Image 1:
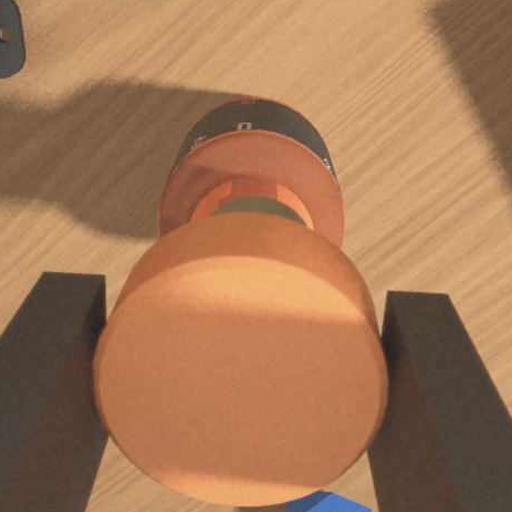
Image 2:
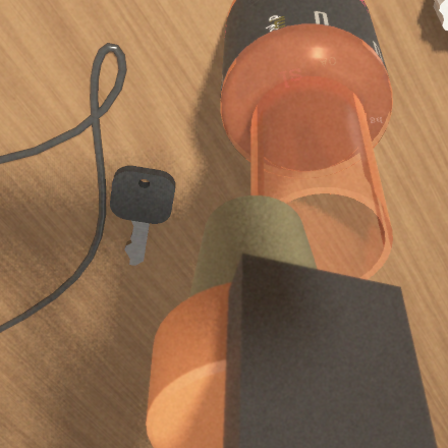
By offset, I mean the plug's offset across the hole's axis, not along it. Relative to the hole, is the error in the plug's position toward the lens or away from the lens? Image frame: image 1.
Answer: Toward the lens
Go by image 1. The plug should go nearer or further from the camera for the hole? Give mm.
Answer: Further, 14.3 mm.
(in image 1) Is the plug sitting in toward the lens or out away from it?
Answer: in
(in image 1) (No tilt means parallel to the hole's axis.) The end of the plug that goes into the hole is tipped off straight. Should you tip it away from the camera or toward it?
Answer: away
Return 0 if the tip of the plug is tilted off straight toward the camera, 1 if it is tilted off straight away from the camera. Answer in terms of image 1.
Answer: 0
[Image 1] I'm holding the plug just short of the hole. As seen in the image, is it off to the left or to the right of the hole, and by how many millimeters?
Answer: To the right, 1.0 mm
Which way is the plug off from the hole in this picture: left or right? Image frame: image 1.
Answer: right
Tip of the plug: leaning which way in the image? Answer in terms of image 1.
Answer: Right
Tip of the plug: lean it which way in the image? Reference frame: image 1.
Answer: Left
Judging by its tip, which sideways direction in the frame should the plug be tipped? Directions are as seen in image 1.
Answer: Left
